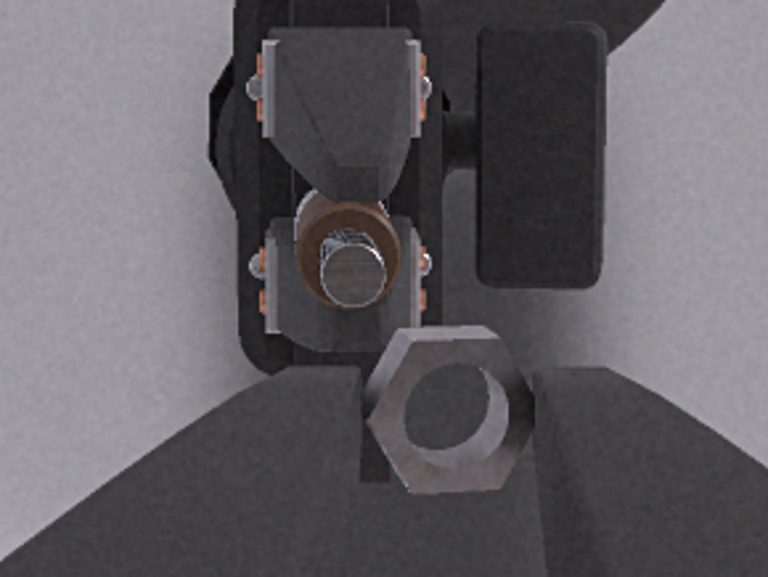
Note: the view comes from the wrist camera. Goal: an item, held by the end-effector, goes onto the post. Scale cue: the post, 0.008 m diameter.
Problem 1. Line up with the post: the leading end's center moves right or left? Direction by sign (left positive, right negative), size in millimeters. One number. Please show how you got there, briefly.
Leading end at (439,399), post at (353,275)
Gap along the axis ≈ 58.7 mm
Pushed straight on, it lands at (400,303)
Its miss has a component of 47.2 px right
Scale that way ≈ 8.43 px/mm
Offset = 47.2 / 8.43 = 5.6 mm
So: 5.6
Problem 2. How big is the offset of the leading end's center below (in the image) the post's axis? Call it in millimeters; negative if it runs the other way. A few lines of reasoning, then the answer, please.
Leading end at (439,399), post at (353,275)
Gap along the axis ≈ 58.7 mm
Pushed straight on, it lands at (400,303)
Its miss has a component of 29.0 px down in the image
Scale that way ≈ 8.35 px/mm
Offset = 29.0 / 8.35 = 3.5 mm
So: 3.5
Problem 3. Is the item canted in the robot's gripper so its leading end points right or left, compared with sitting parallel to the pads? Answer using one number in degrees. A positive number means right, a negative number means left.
-12
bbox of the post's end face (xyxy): [321, 243, 385, 307]
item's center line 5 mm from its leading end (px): (452,411)
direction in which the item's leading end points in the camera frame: [-0.22, -0.14, 0.97]
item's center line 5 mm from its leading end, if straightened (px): (444,411)
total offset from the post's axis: 6.6 mm
